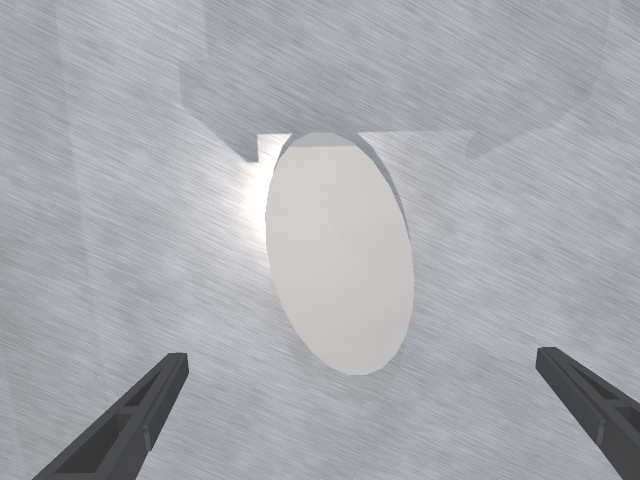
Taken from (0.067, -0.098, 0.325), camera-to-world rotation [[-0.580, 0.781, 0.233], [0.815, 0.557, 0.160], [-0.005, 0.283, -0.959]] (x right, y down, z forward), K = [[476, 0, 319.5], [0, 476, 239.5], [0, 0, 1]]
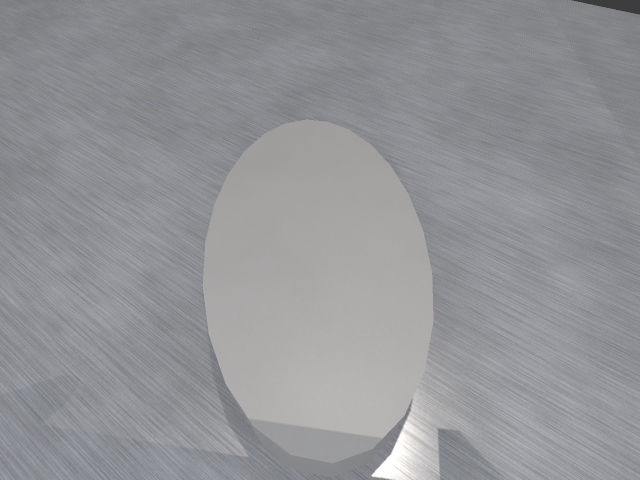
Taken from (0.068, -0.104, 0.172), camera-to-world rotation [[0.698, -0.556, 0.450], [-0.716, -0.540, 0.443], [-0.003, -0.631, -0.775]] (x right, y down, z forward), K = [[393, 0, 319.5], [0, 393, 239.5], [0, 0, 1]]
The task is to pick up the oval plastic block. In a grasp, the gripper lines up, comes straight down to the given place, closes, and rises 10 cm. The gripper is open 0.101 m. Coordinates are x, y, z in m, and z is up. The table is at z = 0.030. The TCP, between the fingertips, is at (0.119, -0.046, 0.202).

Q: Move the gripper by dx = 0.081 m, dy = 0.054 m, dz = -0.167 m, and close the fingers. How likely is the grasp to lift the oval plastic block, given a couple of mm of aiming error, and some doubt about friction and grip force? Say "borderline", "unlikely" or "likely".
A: unlikely

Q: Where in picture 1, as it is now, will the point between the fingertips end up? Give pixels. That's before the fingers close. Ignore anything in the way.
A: (334, 358)
